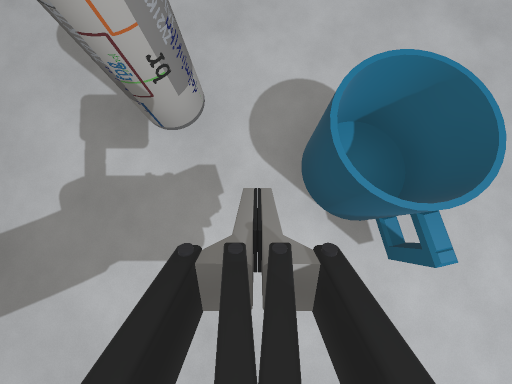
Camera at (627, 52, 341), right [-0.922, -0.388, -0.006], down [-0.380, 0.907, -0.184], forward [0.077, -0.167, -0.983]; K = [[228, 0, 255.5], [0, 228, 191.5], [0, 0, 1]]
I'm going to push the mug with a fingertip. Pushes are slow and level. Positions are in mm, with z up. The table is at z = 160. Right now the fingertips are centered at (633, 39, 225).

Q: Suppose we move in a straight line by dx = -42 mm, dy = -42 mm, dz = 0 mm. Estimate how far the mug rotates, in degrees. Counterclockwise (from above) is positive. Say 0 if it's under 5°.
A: 0

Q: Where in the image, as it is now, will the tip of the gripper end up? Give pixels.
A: (361, 163)

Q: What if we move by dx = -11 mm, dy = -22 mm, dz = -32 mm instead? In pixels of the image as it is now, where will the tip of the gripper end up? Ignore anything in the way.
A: (285, 188)

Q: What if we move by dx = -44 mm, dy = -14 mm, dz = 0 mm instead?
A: (346, 215)

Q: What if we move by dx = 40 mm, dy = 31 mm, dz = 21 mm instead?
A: (140, 230)

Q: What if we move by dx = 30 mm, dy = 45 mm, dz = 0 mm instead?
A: (165, 266)
